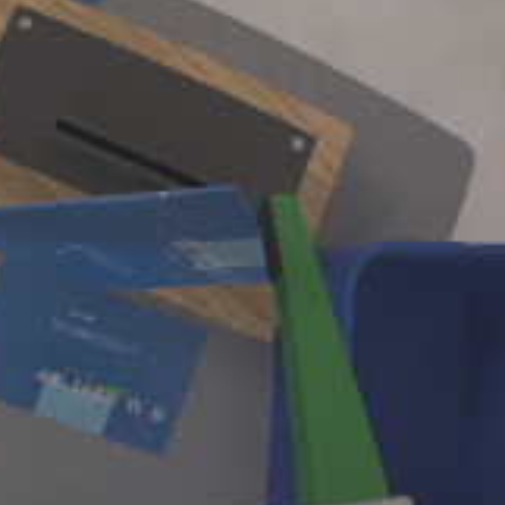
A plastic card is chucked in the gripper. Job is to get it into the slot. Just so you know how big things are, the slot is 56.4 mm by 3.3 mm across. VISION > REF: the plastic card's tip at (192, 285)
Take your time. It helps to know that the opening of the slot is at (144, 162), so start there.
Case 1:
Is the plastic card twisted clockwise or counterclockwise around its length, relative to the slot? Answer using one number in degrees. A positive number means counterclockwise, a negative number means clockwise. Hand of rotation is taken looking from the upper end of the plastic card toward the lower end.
24
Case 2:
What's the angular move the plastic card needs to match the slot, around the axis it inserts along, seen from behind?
24 degrees clockwise
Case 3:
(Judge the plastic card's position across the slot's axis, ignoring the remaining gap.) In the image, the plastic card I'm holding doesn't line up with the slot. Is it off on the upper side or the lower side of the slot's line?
lower
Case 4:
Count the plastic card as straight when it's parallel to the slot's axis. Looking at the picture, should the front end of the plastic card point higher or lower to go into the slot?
higher
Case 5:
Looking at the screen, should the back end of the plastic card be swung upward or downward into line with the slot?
downward
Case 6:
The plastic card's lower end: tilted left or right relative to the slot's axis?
right
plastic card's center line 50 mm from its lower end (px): (133, 248)
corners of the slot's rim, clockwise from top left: (58, 118), (233, 196), (229, 206), (53, 128)
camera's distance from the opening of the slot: 21.1 cm
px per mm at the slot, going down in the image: 3.4
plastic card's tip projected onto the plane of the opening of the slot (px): (179, 284)
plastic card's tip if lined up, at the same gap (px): (153, 150)
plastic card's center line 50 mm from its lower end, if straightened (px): (239, 288)
